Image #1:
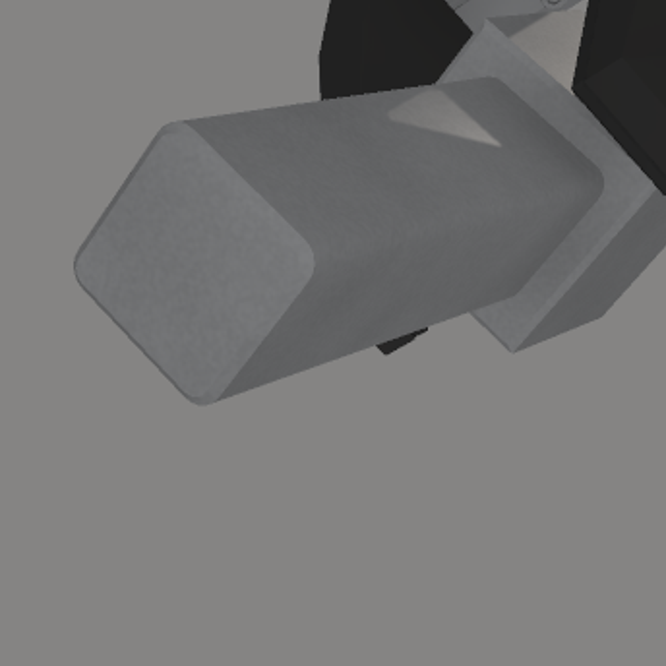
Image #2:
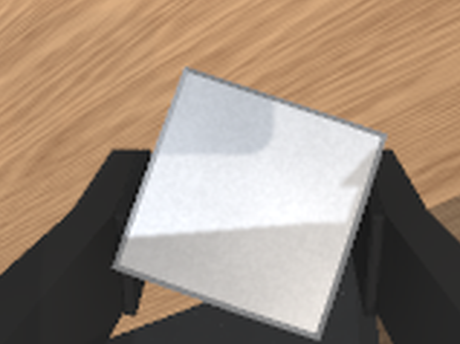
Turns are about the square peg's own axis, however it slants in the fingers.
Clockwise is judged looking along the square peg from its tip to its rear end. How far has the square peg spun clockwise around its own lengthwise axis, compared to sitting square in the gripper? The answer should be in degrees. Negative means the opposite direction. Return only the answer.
-19
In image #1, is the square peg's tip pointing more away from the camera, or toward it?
Toward
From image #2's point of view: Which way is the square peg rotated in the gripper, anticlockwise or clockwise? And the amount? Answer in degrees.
Clockwise, 19°
